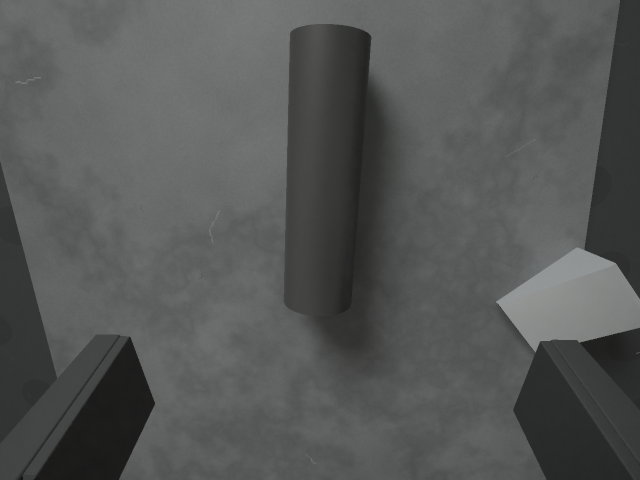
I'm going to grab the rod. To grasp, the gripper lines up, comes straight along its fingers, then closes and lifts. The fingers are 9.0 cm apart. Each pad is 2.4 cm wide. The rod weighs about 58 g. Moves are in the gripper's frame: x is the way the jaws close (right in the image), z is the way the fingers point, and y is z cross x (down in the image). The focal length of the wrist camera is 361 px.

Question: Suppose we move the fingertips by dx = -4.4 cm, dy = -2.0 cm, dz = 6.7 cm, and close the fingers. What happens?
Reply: A finger hits the rod on the way in.

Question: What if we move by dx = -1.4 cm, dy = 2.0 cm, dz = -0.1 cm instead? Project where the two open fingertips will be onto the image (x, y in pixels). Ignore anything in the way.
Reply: [111, 423] and [451, 430]

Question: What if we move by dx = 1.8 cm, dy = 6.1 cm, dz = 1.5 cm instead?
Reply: [256, 456] and [511, 462]
